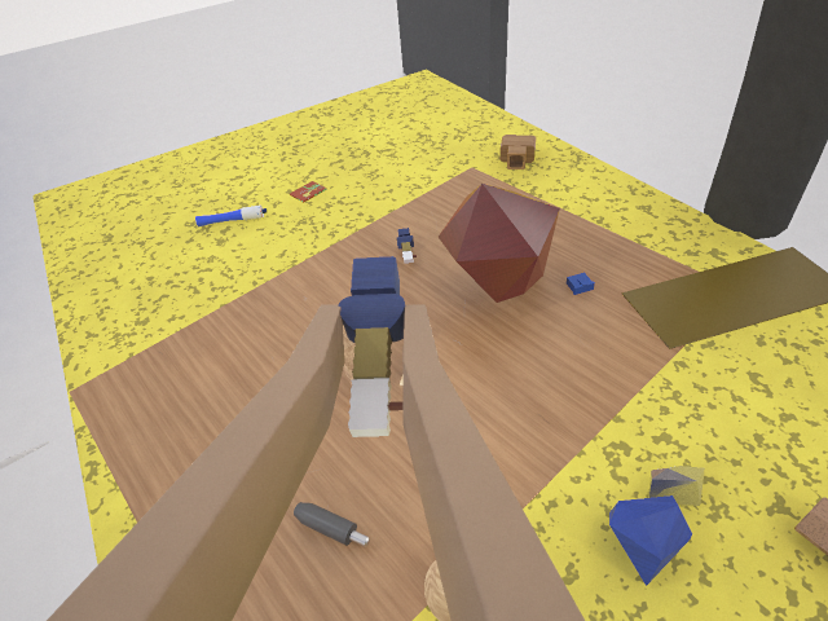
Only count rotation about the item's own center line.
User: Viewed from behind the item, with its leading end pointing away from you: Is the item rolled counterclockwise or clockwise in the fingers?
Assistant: counterclockwise
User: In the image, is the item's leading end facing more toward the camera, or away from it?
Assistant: away
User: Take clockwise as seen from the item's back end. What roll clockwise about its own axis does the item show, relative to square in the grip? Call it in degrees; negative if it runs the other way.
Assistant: -5
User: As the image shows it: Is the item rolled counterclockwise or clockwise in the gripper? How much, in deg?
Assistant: counterclockwise, 5°
